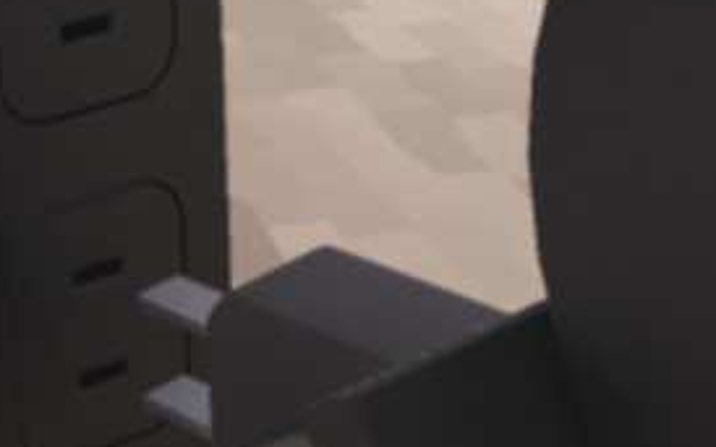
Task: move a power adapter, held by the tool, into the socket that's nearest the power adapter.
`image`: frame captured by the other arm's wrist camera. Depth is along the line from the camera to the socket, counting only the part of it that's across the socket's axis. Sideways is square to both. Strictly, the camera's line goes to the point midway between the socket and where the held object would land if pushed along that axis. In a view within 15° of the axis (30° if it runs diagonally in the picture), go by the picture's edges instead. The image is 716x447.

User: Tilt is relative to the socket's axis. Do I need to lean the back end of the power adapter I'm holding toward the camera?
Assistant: Yes.
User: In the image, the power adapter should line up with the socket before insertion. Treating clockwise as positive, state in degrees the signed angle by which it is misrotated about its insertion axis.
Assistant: -4°
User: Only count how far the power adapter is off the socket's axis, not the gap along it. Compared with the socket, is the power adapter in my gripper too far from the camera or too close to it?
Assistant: It's too far from the camera.
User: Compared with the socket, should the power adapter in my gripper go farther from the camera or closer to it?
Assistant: It should go closer to the camera.
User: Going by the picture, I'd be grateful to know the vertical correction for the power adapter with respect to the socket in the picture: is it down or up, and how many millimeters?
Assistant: Down, 0.8 mm
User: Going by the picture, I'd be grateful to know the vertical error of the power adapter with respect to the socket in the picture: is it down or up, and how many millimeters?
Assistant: Up, 0.8 mm
